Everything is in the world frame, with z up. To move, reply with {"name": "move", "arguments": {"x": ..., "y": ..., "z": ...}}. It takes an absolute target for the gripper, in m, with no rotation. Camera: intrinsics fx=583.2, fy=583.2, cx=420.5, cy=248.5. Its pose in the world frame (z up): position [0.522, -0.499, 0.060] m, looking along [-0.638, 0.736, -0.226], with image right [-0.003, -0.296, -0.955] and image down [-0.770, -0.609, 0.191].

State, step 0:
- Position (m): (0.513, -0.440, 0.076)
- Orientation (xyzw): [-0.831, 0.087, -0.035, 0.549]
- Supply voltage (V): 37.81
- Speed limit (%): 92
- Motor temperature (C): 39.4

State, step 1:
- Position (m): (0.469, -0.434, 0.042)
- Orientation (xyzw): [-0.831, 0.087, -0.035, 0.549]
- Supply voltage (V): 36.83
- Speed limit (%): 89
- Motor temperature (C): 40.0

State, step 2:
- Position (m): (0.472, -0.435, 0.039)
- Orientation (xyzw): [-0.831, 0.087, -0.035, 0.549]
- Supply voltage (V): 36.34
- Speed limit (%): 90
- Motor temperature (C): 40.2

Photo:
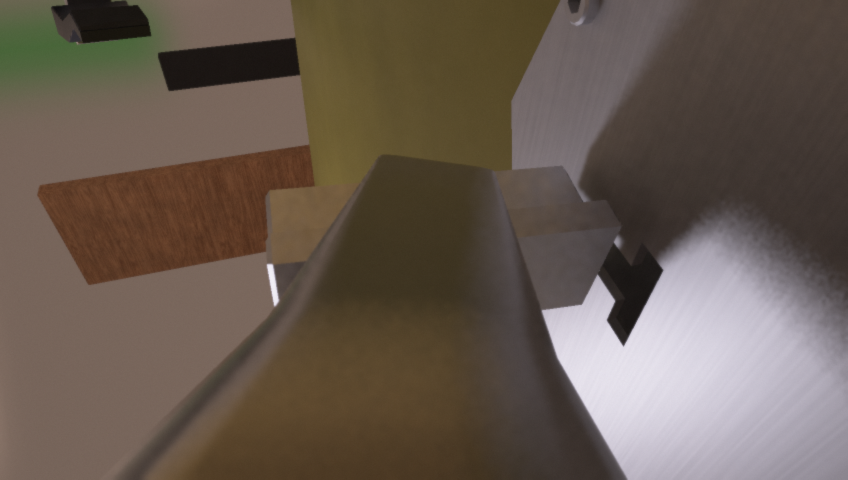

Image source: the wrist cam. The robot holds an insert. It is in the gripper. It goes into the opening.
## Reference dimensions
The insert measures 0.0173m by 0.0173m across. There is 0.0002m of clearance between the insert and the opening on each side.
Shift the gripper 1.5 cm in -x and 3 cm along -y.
{"name": "move", "arguments": {"x": 0.457, "y": -0.465, "z": 0.039}}

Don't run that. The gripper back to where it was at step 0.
{"name": "move", "arguments": {"x": 0.513, "y": -0.440, "z": 0.076}}

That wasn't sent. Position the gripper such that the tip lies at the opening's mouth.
{"name": "move", "arguments": {"x": 0.467, "y": -0.440, "z": 0.036}}
